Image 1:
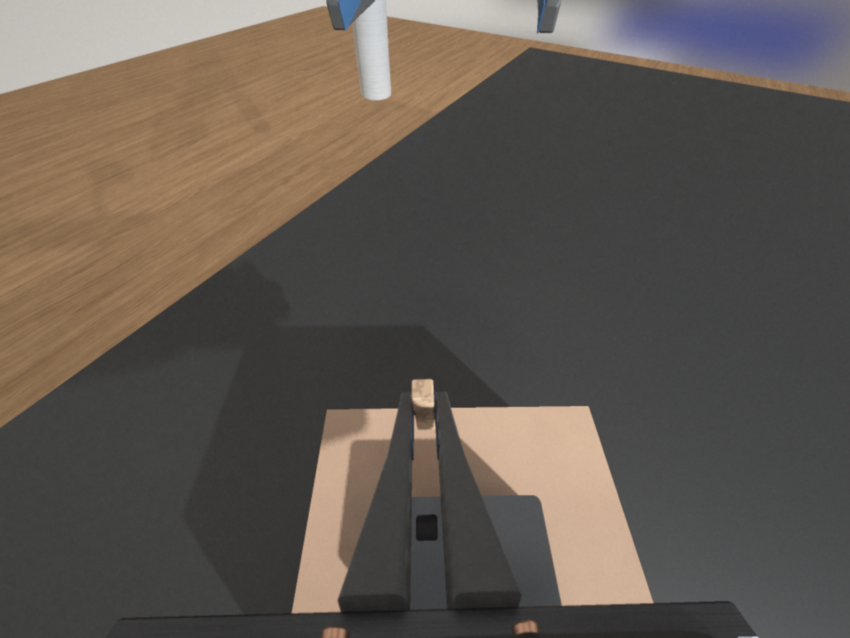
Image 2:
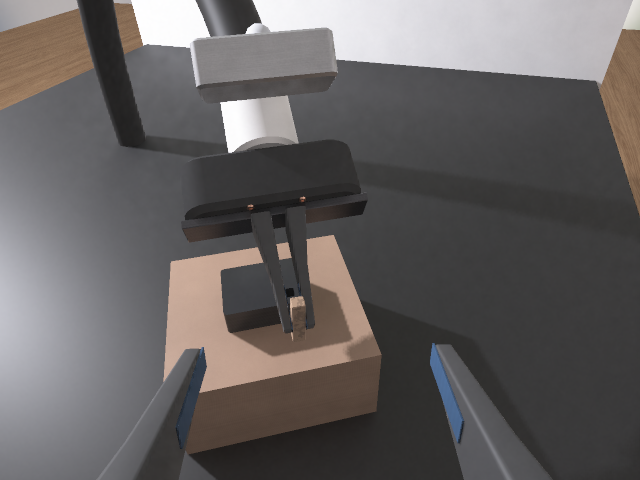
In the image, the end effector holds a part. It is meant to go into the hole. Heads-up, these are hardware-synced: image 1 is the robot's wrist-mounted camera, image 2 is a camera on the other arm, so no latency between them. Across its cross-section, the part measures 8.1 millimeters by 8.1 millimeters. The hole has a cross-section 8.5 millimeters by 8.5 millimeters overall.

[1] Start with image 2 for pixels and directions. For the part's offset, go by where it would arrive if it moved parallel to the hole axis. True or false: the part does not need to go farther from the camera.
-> False
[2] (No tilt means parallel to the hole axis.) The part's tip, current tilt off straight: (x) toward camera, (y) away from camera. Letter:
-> y
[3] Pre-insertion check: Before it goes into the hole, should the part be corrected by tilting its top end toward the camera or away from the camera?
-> Its top end should be tilted 3° away from the camera.
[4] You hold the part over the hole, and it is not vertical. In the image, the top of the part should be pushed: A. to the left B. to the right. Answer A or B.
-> A
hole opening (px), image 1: (426, 527)
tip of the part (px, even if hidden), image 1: (425, 421)
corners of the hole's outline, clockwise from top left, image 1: (415, 514), (437, 514), (438, 540), (415, 541)
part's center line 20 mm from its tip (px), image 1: (423, 403)
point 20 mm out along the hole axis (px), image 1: (427, 526)
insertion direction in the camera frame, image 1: [0.00, 0.57, 0.82]
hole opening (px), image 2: (288, 292)
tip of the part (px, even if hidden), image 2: (298, 336)
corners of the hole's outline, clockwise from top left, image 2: (281, 289), (293, 287), (295, 295), (283, 298)
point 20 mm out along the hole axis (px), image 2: (286, 272)
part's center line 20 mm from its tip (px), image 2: (297, 317)
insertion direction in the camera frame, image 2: [0.03, 0.77, 0.63]
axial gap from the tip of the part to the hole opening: 0.5 mm
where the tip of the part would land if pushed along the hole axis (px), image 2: (298, 337)
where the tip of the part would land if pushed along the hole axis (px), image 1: (425, 421)
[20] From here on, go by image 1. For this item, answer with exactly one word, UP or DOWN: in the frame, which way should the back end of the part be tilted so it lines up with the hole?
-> DOWN
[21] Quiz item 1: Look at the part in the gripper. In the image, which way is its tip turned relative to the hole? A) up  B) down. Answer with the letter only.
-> B
